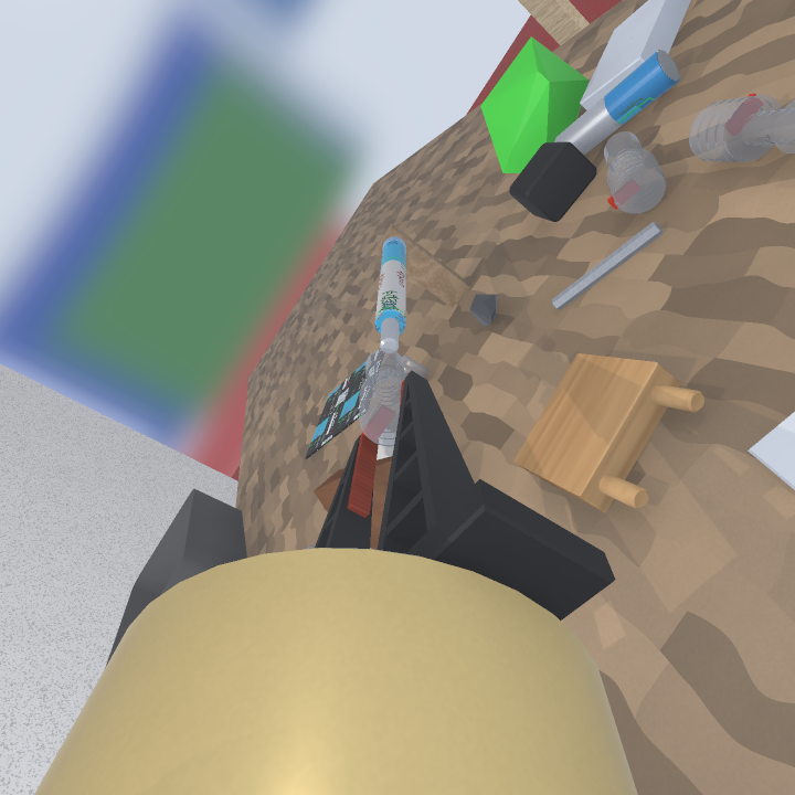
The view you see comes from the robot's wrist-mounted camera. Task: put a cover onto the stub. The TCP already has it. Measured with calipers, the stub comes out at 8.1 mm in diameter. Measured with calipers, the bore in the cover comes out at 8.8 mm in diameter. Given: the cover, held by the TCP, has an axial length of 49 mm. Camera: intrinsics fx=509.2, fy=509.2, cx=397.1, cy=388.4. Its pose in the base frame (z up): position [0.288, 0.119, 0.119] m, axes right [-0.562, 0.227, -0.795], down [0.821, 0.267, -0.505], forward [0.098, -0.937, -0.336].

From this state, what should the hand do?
Tilt the cover's tail end 4° left and 10° away from the camera, pivoting on its leading end. Shift the cover 1 mm right and 1 mm towards the camera. Then slide it straight on.
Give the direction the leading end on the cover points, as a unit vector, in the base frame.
[-0.22, -0.98, -0.05]
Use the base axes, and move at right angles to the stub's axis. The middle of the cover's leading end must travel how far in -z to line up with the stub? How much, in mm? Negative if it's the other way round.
1
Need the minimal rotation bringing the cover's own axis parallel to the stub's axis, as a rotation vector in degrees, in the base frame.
[-3, 1, -11]
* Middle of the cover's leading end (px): [384, 365]
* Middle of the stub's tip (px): [389, 347]
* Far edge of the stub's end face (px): [388, 353]
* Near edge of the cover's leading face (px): [385, 347]
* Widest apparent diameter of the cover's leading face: 37 px
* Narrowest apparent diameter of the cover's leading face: 34 px
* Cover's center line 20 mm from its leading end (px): [386, 385]
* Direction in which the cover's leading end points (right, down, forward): [-0.06, -0.41, 0.91]
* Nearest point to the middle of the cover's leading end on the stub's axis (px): [388, 364]
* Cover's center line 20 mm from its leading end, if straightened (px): [382, 393]
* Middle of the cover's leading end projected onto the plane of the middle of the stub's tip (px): [385, 348]
